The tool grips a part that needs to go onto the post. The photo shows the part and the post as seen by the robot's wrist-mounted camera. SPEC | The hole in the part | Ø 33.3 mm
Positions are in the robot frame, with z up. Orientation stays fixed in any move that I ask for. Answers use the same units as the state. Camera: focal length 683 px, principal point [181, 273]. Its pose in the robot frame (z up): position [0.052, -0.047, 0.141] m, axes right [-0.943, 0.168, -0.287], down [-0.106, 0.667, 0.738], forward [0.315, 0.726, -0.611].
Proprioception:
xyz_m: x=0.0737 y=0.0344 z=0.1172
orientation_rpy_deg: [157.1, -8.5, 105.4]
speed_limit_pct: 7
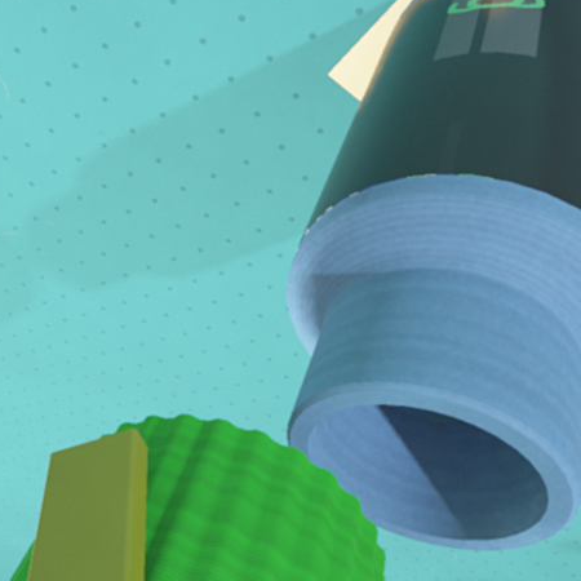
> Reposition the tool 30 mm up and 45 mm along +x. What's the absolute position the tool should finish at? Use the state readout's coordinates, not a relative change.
x=0.1187 y=0.0344 z=0.1472
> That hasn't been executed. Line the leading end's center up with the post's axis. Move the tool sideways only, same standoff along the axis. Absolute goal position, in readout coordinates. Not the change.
x=0.0527 y=0.0280 z=0.1187
